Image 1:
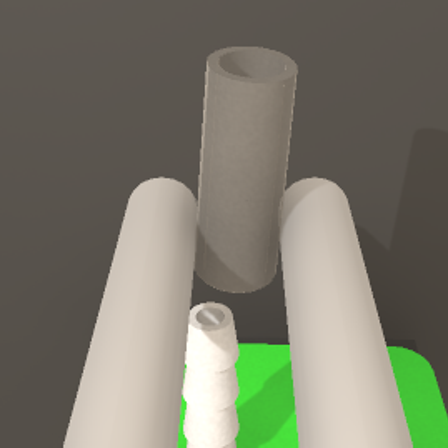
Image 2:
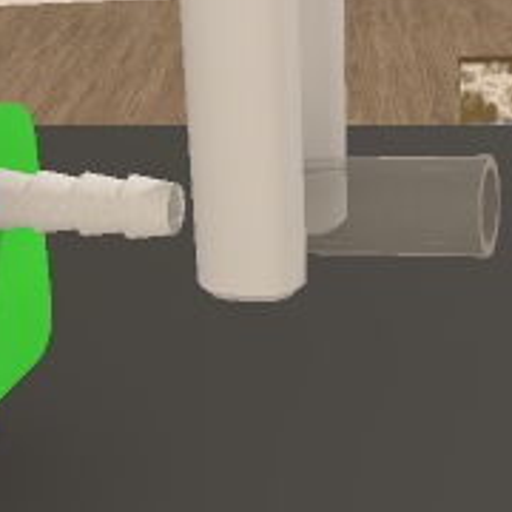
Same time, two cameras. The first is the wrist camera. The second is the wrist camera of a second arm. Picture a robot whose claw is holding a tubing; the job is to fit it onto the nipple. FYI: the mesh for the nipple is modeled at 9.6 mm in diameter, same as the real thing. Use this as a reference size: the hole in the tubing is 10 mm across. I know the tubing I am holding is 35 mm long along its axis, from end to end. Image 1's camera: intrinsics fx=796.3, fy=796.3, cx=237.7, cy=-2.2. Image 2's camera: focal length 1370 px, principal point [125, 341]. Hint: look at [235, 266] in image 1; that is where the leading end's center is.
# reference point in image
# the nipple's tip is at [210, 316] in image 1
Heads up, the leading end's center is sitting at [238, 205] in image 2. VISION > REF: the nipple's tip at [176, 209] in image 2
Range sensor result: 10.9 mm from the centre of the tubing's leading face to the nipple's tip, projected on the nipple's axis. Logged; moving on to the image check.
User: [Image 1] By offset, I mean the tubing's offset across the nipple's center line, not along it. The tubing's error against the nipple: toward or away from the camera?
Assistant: Toward

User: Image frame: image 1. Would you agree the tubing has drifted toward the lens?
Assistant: Yes

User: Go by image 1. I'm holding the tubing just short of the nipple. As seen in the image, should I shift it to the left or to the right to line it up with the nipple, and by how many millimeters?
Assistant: To the left, 4 mm

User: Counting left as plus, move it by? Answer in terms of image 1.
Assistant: 4 mm

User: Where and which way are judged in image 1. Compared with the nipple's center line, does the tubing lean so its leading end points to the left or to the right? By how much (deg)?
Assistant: 4.0° left

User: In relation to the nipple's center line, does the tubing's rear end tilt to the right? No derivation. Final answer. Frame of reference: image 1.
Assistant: Yes

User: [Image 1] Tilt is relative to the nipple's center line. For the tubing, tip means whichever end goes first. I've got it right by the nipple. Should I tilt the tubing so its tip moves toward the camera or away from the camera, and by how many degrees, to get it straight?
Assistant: Tip toward the camera, 4.6°

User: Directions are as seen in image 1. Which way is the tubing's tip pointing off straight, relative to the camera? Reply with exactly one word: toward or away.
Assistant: away
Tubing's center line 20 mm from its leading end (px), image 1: [244, 155]
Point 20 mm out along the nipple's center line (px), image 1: [209, 206]
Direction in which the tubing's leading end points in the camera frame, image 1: [-0.07, 0.94, 0.32]
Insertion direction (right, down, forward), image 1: [0.00, 0.97, 0.25]
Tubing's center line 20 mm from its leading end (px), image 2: [376, 206]
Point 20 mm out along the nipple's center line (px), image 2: [308, 216]
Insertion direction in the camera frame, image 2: [-0.93, -0.09, 0.35]
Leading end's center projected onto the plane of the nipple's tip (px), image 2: [165, 201]
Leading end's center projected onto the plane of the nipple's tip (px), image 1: [235, 326]

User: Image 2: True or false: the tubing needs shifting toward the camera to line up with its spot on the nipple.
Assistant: False

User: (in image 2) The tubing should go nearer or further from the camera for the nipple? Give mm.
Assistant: Further, 5 mm.
